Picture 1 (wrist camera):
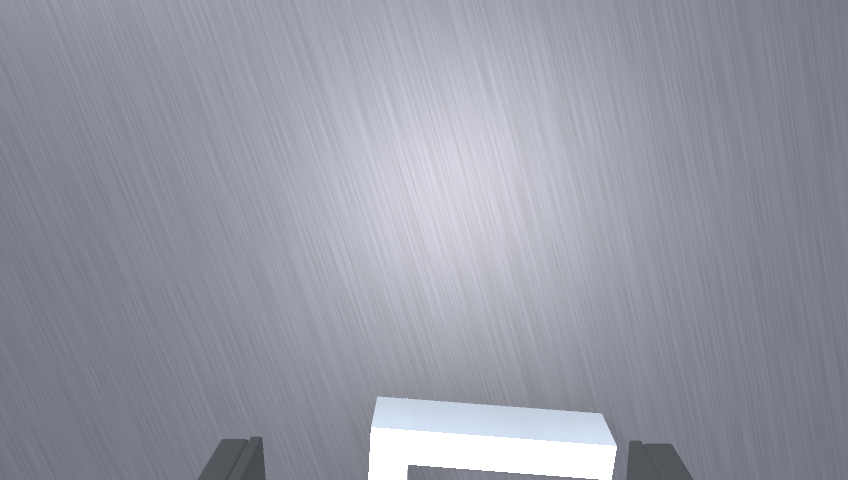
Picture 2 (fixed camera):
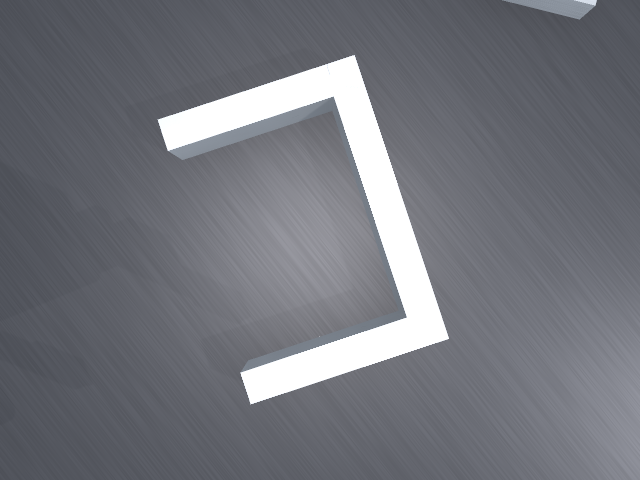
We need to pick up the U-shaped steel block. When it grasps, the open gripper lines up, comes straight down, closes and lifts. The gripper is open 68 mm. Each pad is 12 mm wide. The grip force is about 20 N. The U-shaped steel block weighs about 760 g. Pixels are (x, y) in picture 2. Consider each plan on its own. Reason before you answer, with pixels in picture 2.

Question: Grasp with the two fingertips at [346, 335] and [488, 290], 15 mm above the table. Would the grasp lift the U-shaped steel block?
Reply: Way in: a finger hits the U-shaped steel block at [346, 337].
Answer: No

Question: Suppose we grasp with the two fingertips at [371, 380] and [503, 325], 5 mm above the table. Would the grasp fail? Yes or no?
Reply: Way in: clear.
Between the pads: nothing. They close 3 mm to the side of it.
Answer: Yes

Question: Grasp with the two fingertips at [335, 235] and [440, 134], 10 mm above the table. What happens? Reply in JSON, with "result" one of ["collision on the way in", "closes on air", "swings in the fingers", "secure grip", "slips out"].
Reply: Way in: clear.
The fingers overlap it by 13 mm from their tips.
Width at the pads: 20 mm
Once gripped, the pads press on it about 20° from head-on.
Weight: about 760 g
Center of mass: [332, 220], 25 mm horizontally from the middle of where it's gripped
That's more twist than the pads can resist.
Answer: {"result": "swings in the fingers"}

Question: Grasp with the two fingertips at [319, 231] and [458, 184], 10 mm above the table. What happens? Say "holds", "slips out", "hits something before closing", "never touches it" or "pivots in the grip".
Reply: Way in: clear.
The fingers overlap it by 13 mm from their tips.
Width at the pads: 14 mm
Once gripped, the pads press on it head-on.
Weight: about 760 g
Center of mass: [332, 220], 25 mm horizontally from the middle of where it's gripped
The pads can hold that.
Answer: holds

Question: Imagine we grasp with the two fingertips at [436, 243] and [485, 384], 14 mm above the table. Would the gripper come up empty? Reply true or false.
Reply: Way in: clear.
Between the pads: nothing. They close 4 mm to the side of it.
Answer: true

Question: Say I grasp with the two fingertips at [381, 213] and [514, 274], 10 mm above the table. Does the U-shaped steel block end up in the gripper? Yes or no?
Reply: Way in: a finger hits the U-shaped steel block at [376, 221].
Answer: No
